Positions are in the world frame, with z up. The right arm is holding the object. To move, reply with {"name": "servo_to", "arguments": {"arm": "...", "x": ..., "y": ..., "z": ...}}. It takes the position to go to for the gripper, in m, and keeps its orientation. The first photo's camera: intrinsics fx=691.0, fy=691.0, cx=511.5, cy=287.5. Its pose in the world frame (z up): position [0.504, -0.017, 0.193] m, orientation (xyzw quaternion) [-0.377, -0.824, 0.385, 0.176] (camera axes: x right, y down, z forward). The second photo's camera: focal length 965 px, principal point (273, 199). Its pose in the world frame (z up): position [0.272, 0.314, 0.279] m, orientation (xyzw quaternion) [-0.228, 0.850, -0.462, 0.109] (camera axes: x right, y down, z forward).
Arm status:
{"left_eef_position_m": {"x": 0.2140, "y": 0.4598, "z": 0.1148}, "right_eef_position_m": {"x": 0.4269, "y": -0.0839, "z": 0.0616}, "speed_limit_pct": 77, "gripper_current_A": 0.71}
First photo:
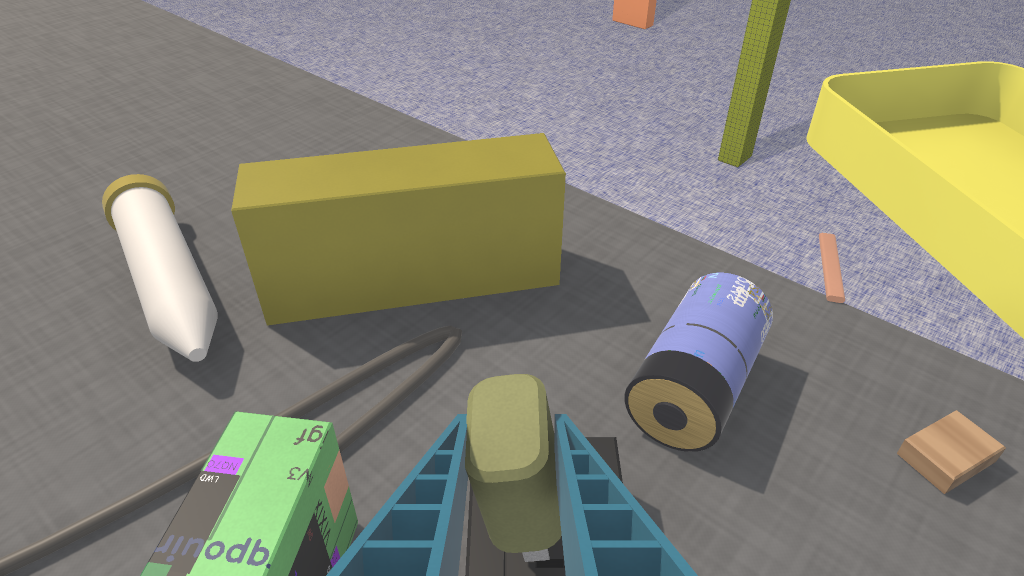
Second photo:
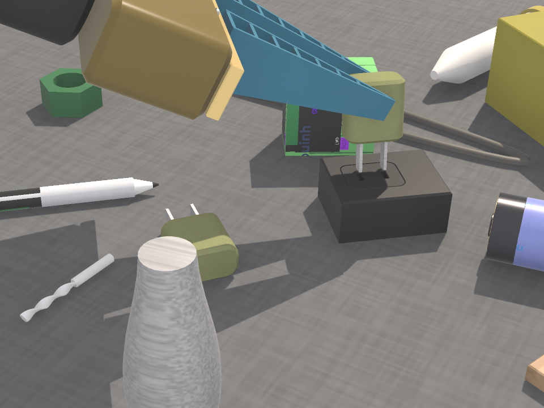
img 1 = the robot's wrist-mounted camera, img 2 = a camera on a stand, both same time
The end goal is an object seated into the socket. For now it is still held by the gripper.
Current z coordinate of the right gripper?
0.0616
